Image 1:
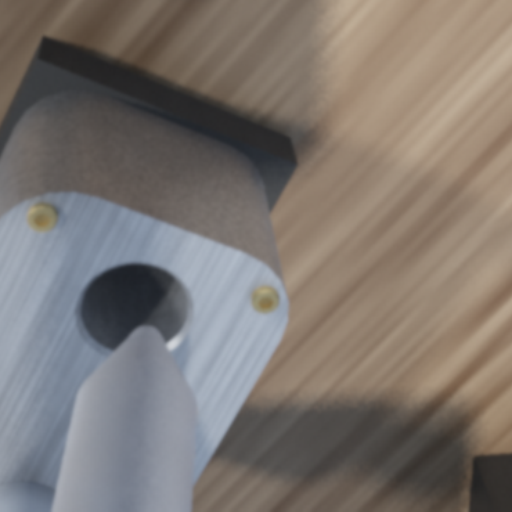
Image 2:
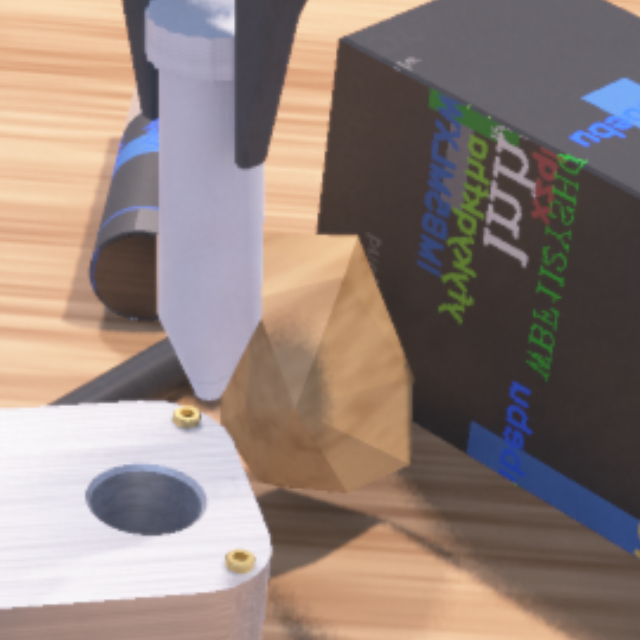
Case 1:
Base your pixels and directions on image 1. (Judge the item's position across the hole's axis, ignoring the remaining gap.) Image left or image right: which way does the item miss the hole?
Image right
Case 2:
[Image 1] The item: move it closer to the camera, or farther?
Farther
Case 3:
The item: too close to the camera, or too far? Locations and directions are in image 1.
Too close
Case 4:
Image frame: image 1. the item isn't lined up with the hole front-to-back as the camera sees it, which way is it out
forward, toward the camera
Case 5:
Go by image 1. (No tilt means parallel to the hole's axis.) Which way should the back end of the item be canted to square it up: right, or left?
It should be canted right.
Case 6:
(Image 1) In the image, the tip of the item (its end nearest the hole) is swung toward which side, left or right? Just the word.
right
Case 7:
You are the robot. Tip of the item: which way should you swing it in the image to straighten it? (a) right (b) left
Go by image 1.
b
